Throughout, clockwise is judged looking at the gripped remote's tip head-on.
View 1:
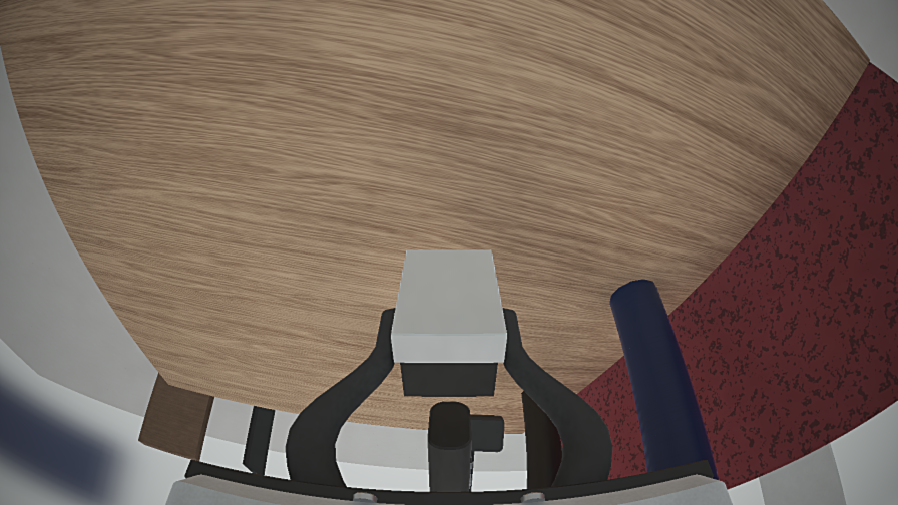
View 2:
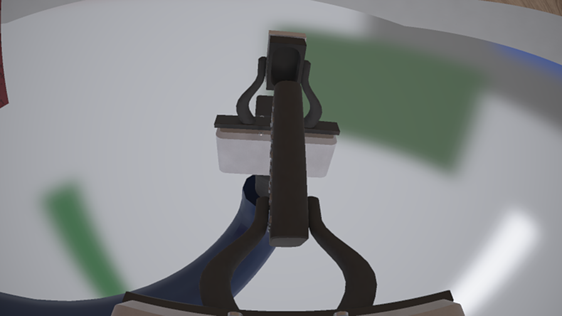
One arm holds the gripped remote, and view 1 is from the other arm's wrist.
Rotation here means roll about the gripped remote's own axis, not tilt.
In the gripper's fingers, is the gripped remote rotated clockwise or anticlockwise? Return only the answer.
Anticlockwise
